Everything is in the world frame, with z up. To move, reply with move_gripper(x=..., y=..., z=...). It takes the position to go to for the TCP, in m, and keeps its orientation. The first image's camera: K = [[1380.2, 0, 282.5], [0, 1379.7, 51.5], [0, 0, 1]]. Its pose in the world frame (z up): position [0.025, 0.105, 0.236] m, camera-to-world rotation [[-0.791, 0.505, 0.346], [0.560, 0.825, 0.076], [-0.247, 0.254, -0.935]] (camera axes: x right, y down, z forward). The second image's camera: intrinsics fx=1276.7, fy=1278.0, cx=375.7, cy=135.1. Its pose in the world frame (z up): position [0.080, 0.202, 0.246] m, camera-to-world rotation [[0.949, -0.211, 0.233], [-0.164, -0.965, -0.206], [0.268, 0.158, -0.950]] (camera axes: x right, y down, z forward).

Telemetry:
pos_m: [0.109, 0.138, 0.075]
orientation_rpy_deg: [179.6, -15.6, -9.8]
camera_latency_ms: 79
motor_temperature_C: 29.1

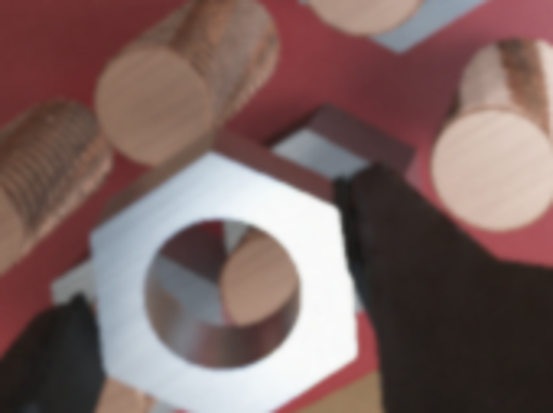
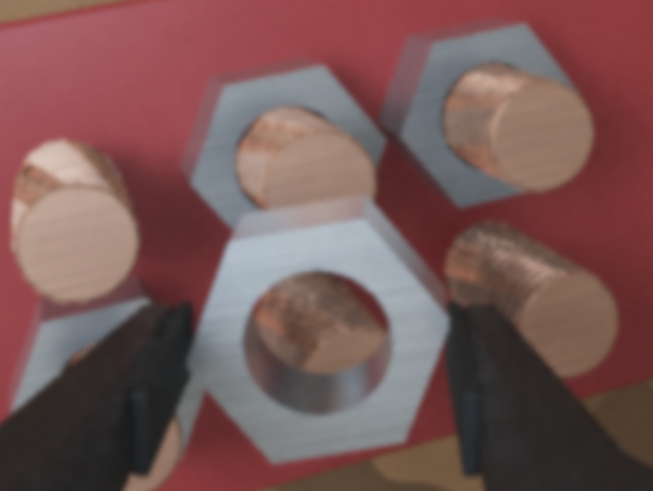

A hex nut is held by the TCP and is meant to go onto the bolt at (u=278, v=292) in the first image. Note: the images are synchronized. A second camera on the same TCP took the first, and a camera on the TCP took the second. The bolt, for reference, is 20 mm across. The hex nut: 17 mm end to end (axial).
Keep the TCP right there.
move_gripper(x=0.109, y=0.138, z=0.075)
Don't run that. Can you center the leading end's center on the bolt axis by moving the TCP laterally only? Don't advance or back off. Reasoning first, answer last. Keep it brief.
Now at [0.109, 0.138, 0.075]
Move by [0.007, 0.013, 0.000]
x: 0.109 + 0.007 = 0.116
y: 0.138 + 0.013 = 0.151
z: 0.075 + 0.000 = 0.075
Answer: move_gripper(x=0.116, y=0.151, z=0.075)
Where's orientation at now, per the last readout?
[179.6, -15.6, -9.8]
